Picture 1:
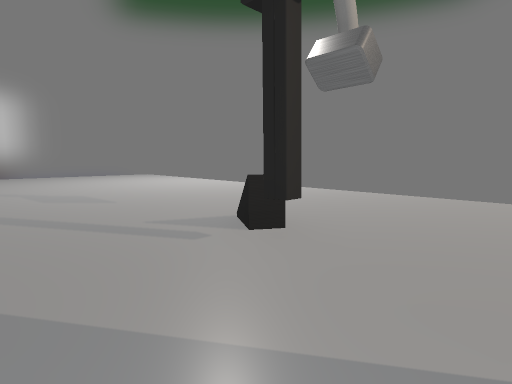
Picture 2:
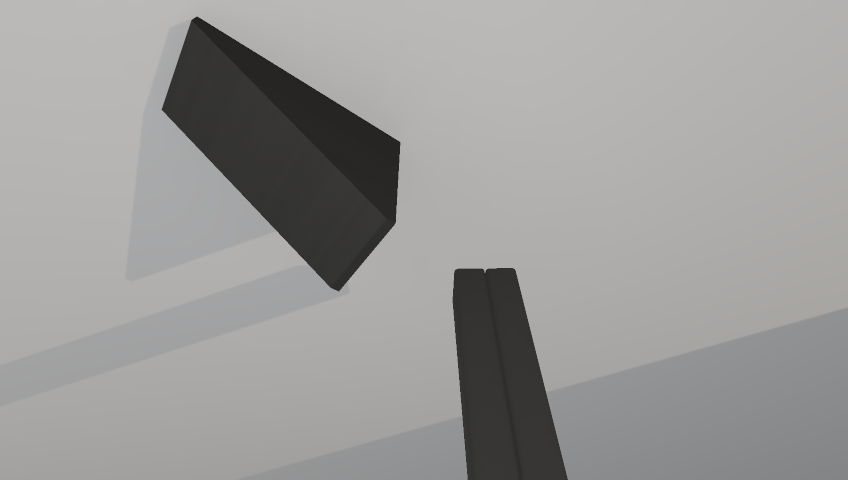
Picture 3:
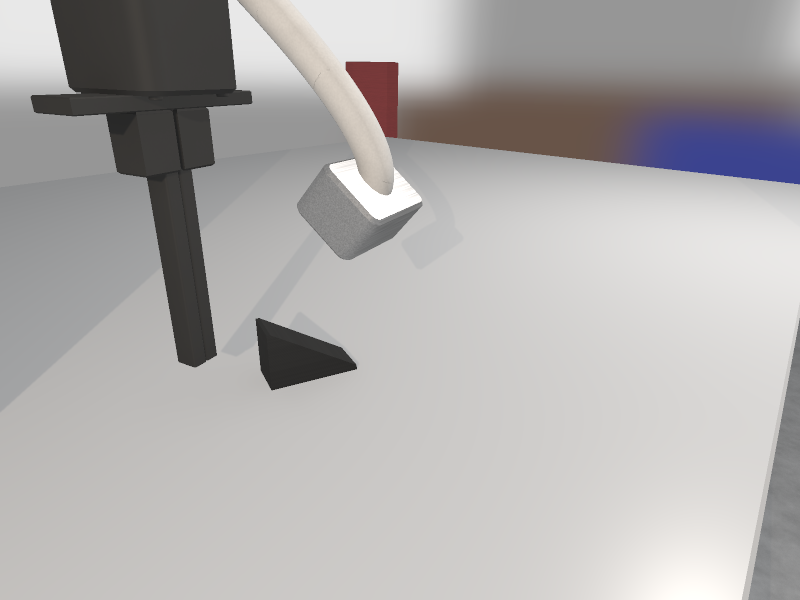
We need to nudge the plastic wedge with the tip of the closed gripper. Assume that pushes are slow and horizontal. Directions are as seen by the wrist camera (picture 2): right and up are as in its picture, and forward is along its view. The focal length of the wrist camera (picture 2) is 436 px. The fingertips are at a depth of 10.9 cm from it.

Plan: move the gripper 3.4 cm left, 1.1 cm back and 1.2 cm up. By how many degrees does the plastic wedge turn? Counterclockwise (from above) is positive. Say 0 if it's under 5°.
-13

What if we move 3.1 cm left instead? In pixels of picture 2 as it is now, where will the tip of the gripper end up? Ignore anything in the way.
(360, 286)

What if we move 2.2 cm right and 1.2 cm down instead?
(572, 335)
